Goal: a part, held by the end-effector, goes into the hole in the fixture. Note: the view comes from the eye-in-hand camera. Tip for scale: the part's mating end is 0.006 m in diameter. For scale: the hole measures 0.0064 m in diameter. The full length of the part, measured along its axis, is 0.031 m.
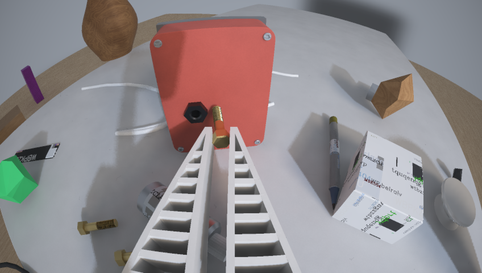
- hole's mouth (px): (195, 114)
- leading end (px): (216, 109)
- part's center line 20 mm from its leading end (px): (219, 129)
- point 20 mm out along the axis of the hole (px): (195, 135)
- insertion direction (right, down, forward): [-0.15, -0.68, 0.71]
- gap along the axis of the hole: 0.2 mm
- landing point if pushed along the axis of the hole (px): (216, 108)
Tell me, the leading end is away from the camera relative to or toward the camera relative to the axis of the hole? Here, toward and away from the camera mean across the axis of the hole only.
toward
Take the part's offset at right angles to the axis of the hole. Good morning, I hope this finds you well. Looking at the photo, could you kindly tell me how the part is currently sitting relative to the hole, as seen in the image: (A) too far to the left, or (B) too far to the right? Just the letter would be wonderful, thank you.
B
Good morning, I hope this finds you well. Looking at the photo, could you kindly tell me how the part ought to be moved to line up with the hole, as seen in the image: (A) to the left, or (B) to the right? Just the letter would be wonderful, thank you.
A
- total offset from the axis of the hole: 14.6 mm
